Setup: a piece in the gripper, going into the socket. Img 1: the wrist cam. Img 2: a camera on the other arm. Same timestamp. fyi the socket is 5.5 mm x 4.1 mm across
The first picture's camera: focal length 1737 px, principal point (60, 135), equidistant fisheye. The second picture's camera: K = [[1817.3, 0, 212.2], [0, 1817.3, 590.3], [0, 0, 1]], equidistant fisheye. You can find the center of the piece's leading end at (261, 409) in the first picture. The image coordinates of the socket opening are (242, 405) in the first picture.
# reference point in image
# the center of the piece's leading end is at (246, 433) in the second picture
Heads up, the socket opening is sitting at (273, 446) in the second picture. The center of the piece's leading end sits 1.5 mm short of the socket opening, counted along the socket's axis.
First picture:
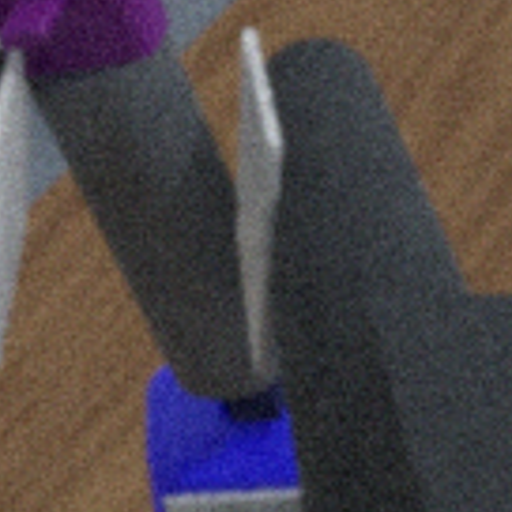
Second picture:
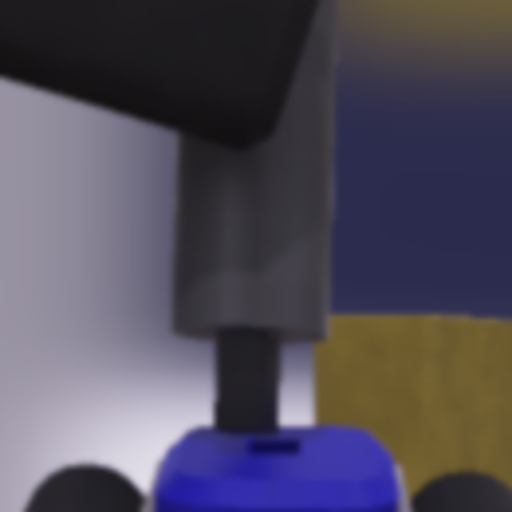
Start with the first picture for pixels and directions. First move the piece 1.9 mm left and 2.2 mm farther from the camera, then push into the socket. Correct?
Not yet. Tilt the piece's tail end 15.7° right, pivoting on its tip. Roll it 17.2° counterclockwise, as seen from its tail end. Then make that move, and slide it straight in.

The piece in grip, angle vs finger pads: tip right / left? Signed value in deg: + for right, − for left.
22.6

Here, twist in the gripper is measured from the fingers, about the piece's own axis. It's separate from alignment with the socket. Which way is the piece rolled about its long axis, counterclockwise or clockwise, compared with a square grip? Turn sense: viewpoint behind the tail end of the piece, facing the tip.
Clockwise
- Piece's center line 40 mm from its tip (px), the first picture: (113, 92)
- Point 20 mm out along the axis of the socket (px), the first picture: (230, 252)
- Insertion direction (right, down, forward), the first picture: [0.12, 0.82, 0.56]
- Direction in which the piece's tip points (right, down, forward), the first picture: [0.39, 0.77, 0.50]
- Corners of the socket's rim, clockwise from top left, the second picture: (249, 438), (299, 439), (299, 454), (247, 453)
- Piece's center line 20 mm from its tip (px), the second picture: (254, 183)
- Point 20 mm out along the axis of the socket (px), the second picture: (278, 196)
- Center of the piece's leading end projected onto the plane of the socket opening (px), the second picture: (245, 451)
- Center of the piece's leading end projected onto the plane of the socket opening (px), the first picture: (262, 419)

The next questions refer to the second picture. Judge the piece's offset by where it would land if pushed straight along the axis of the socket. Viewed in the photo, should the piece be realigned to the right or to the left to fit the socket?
Right
